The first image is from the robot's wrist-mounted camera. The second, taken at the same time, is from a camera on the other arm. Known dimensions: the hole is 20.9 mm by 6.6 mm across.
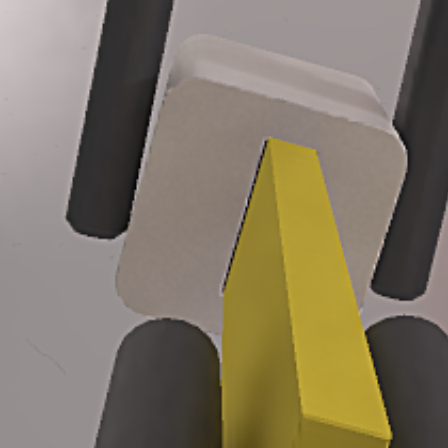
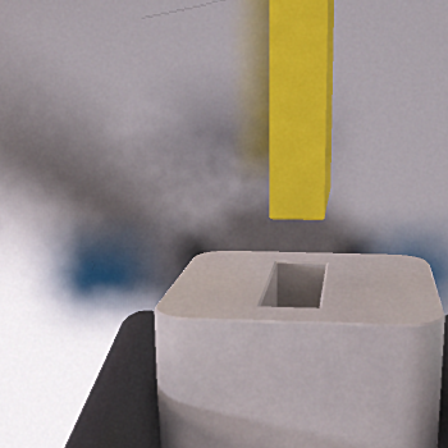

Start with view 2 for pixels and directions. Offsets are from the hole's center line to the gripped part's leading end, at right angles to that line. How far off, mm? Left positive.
-0.7 mm
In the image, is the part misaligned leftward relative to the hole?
No
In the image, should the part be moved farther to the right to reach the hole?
No
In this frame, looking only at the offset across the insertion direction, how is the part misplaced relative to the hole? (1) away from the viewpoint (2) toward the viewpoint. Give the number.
2
